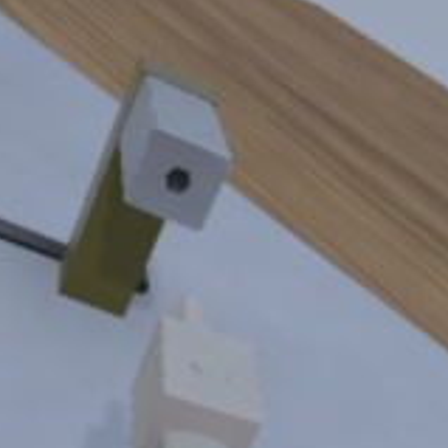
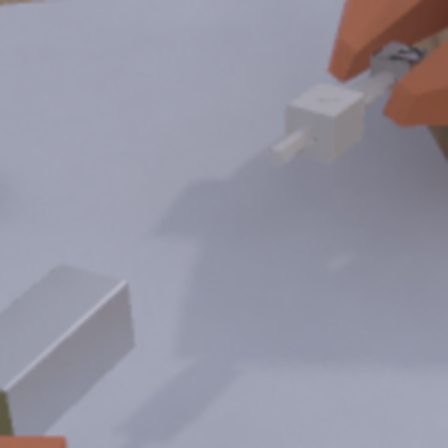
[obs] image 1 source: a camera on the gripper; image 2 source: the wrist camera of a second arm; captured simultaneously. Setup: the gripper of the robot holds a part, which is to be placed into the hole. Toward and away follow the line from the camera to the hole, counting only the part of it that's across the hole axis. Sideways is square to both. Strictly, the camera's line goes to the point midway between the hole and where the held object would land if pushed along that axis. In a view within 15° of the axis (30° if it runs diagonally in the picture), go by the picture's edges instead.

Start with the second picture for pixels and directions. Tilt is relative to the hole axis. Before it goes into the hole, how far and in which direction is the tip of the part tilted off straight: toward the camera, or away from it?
3° toward the camera

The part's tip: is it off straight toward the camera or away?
Toward, by 3°.

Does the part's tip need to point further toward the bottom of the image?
Yes

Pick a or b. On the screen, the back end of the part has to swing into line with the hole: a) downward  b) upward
b

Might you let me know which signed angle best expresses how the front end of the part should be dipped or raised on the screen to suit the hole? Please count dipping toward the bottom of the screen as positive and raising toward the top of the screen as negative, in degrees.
+4°

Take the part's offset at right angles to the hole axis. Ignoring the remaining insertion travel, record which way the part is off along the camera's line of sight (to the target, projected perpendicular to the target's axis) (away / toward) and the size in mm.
Toward, 3.3 mm

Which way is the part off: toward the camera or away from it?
Toward the camera, 3.3 mm.
